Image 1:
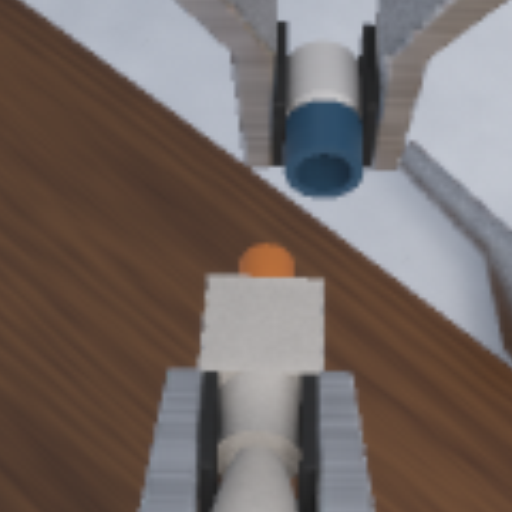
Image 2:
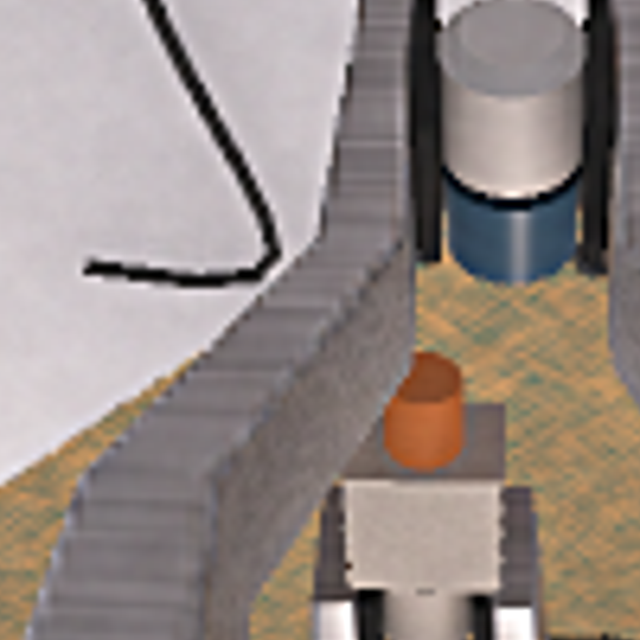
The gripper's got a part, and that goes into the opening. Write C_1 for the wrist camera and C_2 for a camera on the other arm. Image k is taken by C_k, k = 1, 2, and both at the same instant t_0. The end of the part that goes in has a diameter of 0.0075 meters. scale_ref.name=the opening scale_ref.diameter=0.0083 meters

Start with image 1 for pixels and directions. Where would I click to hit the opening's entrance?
x=324, y=173
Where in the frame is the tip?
x=266, y=263
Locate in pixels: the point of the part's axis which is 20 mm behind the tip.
x=261, y=371
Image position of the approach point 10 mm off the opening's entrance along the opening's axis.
x=325, y=226
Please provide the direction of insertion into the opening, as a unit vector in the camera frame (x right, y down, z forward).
[0.00, -0.83, 0.55]
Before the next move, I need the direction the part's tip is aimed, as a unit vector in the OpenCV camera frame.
[0.01, -0.72, 0.70]
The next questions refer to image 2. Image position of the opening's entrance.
x=511, y=232
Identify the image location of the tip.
x=423, y=377
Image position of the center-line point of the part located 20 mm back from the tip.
x=425, y=522
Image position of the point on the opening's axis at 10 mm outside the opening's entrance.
x=511, y=304
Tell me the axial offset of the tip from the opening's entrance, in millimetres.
18 mm
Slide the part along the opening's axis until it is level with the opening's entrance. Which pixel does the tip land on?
x=415, y=250
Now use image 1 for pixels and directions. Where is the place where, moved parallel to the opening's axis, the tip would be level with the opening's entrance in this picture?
x=268, y=162
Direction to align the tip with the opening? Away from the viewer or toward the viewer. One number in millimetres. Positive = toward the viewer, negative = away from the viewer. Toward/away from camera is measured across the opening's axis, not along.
-2
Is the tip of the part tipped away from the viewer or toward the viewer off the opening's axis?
Away
